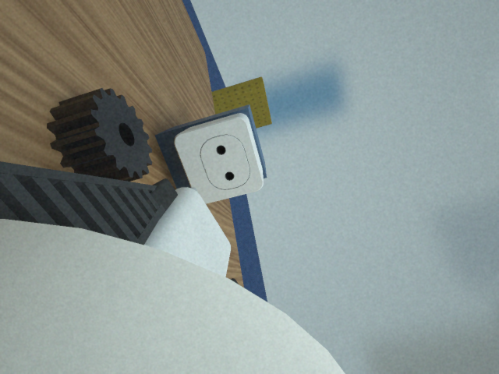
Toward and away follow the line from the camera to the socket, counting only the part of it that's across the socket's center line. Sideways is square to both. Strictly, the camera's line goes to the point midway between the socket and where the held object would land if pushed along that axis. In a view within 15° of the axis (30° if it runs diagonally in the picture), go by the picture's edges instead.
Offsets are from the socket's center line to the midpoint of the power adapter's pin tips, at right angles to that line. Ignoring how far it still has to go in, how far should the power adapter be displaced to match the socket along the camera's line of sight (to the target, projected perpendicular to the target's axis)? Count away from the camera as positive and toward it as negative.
-6.2 mm
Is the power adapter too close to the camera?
No.
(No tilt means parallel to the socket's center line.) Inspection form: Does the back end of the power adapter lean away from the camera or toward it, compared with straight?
The back end leans 1.9° toward the camera.
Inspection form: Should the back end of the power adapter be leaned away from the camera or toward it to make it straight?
The back end should be leaned 1.9° away from the camera.
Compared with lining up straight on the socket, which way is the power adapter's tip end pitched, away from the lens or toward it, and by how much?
Away from the lens, 1.9°
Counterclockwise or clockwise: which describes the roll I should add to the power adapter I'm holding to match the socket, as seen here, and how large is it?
Clockwise, 12.1°.
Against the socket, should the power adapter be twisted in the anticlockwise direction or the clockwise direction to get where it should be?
clockwise
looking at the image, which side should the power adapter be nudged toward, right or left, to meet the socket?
right
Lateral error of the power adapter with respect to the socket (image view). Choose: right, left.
Left
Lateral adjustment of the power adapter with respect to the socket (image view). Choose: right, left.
Right
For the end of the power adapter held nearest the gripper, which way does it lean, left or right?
left
